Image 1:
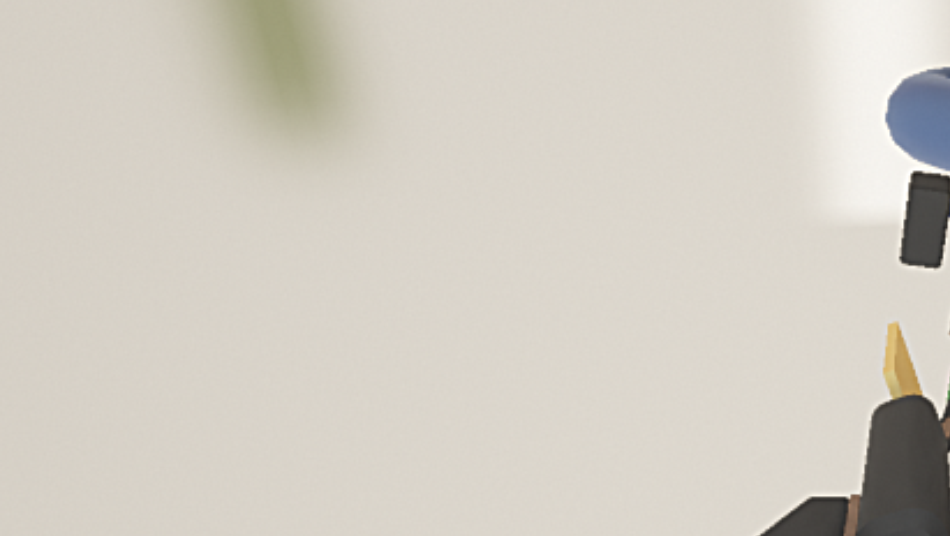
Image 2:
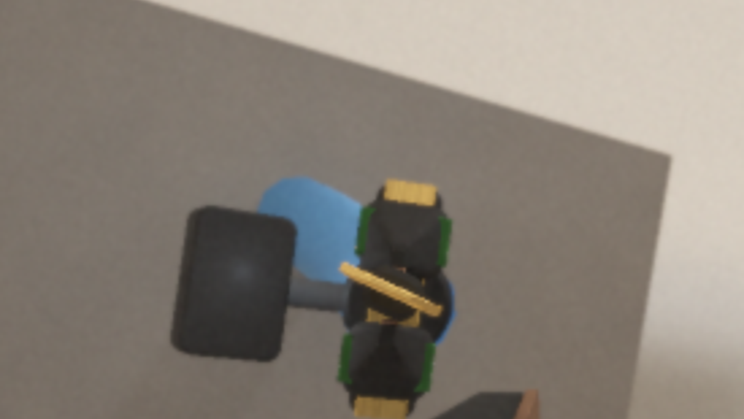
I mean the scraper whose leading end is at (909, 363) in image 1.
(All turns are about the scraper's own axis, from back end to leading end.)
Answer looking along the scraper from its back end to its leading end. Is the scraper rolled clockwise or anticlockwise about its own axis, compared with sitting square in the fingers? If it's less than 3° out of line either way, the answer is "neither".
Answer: anticlockwise
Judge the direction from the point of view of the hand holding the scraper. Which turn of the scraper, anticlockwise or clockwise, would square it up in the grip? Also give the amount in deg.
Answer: 18° clockwise
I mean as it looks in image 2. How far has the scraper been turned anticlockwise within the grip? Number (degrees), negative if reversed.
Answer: -18
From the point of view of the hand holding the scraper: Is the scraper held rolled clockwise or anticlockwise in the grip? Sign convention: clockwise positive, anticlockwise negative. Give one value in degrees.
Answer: -18
